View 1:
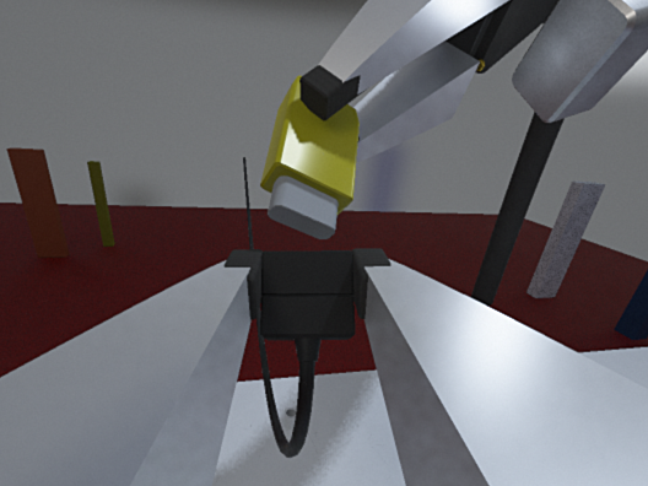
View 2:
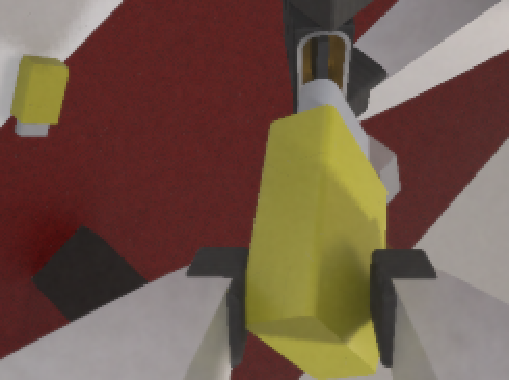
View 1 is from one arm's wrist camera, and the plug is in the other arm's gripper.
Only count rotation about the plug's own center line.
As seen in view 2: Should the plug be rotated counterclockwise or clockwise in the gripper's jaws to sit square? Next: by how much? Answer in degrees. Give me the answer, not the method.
Clockwise, 28°
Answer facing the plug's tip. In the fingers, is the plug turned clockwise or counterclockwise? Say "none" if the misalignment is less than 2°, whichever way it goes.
Clockwise
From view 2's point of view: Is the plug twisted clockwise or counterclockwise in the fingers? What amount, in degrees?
Counterclockwise, 28°
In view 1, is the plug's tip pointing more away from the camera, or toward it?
Toward
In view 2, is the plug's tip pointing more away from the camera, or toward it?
Away
